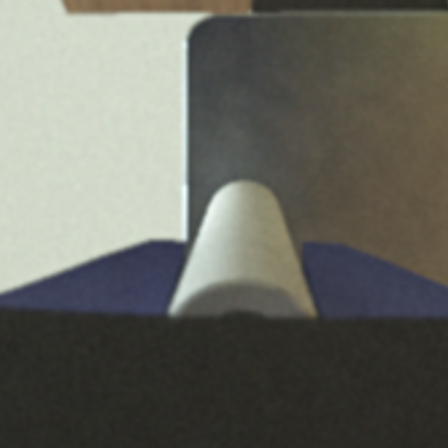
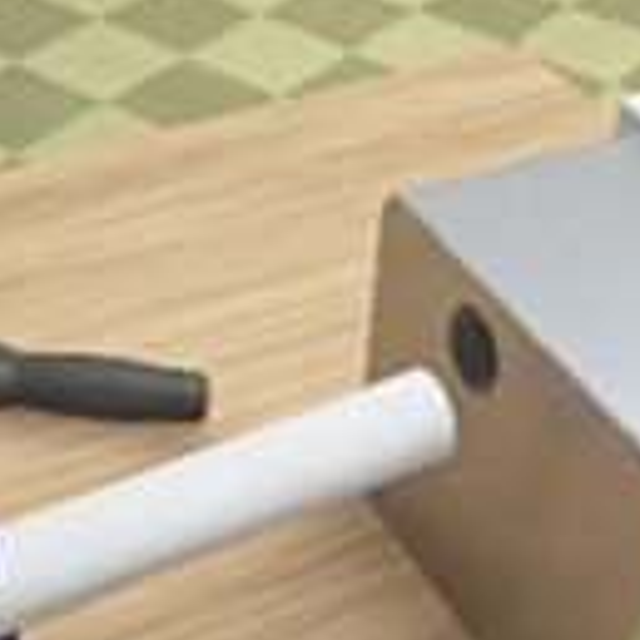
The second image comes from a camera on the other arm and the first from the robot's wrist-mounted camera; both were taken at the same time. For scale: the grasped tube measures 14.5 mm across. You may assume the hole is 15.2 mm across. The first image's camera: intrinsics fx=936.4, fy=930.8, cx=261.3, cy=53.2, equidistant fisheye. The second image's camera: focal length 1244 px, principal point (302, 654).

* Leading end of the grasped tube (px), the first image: (244, 216)
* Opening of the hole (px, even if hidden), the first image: (243, 252)
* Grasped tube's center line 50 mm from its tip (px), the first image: (243, 254)
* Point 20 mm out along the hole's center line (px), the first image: (235, 268)
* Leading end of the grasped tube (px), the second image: (430, 414)
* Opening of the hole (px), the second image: (472, 349)
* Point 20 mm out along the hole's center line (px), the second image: (367, 382)
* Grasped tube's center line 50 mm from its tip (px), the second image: (140, 527)
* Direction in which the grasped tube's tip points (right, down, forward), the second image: [0.89, -0.38, 0.26]
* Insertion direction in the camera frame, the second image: [0.89, -0.34, 0.31]
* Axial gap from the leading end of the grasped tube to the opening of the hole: 13.7 mm
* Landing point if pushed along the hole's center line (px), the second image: (503, 390)
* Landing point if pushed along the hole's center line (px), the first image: (249, 209)
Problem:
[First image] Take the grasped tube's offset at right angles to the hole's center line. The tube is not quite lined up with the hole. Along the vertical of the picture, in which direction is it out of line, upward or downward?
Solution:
Upward
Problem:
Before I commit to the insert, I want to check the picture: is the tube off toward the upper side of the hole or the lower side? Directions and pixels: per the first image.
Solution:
It's off toward the upper side in the picture.
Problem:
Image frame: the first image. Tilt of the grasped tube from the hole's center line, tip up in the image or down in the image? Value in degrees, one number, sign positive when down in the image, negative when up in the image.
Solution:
0
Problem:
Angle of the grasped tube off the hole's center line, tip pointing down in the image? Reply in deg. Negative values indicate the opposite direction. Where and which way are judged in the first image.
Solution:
0
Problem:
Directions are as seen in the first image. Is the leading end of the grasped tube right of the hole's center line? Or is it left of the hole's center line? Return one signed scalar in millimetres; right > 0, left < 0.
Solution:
1.3
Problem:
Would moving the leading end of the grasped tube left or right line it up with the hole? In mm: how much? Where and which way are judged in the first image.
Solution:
Left, 1.3 mm
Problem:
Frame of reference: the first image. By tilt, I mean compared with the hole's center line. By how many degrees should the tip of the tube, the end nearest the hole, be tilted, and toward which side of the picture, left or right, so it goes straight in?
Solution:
4° to the right
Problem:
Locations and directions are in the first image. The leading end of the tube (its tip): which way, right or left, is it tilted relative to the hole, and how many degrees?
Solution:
Left, 4°
